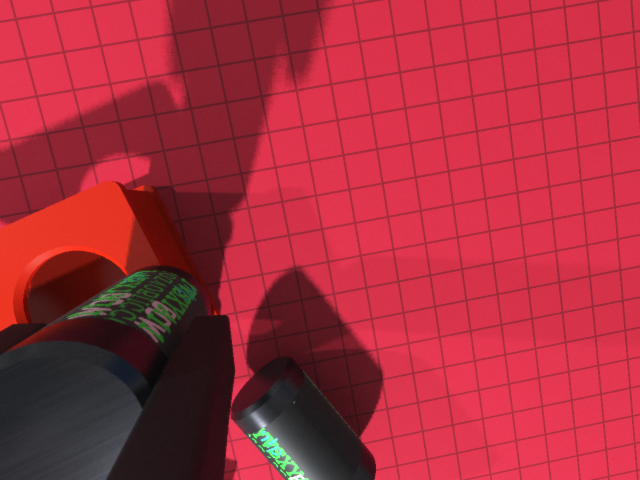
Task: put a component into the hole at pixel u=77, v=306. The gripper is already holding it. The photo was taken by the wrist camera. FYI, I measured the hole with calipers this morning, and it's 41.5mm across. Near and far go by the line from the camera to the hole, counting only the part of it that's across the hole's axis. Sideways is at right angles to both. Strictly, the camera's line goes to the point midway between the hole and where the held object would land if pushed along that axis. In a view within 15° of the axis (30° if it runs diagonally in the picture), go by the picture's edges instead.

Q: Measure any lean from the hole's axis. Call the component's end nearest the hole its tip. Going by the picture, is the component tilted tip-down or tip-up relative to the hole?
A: tip-up
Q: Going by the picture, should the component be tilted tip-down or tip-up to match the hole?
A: tip-down
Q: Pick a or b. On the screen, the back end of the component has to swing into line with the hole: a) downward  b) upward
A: b
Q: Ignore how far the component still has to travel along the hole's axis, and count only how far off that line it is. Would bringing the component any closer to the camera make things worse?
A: Yes
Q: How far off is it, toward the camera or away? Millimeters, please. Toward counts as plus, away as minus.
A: +28 mm
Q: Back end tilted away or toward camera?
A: toward
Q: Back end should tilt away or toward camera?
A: away
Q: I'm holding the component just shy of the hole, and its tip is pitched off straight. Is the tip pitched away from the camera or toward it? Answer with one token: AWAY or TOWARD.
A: AWAY
